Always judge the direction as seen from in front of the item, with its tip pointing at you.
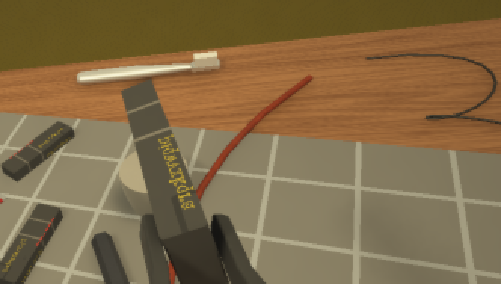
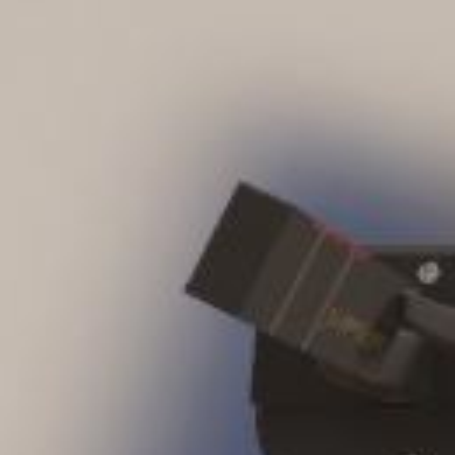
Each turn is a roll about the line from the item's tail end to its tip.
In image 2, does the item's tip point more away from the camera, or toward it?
toward
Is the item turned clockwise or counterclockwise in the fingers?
clockwise
